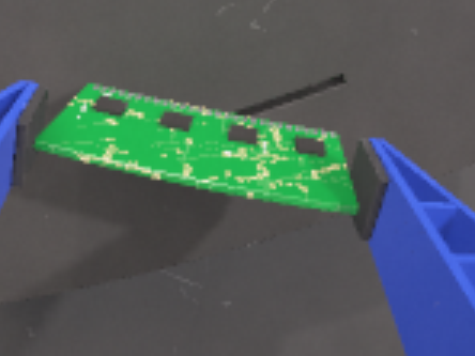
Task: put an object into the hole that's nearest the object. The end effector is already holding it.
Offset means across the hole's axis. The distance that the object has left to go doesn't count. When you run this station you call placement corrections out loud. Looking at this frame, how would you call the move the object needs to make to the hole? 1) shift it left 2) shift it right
2
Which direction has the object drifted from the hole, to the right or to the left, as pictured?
It has drifted to the left.
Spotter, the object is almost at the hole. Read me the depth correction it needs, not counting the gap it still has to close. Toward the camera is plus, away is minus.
-4 mm
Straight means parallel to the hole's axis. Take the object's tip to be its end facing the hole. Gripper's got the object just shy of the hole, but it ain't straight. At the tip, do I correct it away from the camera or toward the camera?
Toward
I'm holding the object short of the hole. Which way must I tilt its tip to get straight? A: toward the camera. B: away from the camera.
A
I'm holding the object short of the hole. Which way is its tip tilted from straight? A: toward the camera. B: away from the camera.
B
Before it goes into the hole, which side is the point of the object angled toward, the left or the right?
It's angled toward the right.
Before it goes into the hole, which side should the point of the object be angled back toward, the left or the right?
It should be angled back toward the left.
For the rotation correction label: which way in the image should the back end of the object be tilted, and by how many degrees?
Right, 5°
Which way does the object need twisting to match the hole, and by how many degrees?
Counterclockwise, 30°
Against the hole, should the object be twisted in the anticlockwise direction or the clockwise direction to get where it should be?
anticlockwise
